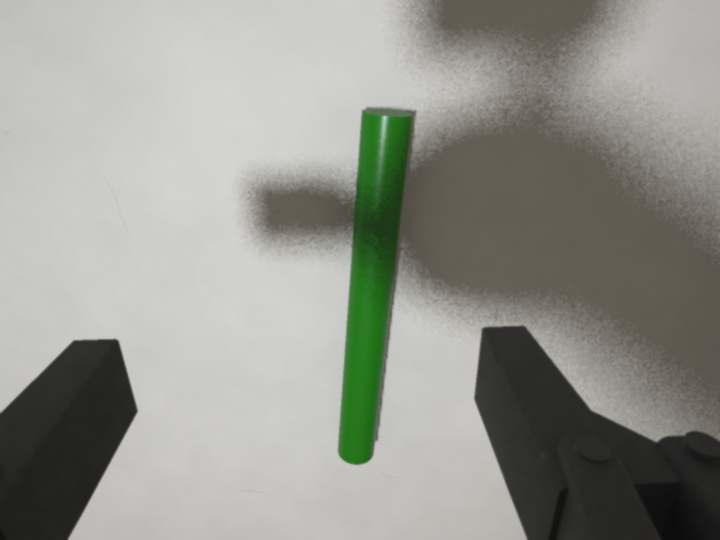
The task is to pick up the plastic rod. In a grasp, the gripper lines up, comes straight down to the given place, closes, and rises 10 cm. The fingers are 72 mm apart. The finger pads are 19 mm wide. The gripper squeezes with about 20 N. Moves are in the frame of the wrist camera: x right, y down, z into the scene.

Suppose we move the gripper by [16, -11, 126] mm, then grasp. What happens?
It's held firmly, and lifts cleanly.

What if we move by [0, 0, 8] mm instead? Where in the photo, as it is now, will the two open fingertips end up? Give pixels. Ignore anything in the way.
[145, 369] and [469, 358]

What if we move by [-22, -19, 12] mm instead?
[56, 281] and [370, 272]

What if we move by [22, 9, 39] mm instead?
[270, 379] and [521, 370]

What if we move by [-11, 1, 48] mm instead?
[169, 345] and [405, 337]

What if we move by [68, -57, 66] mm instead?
[421, 167] and [629, 162]

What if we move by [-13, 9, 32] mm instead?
[137, 383] and [403, 373]
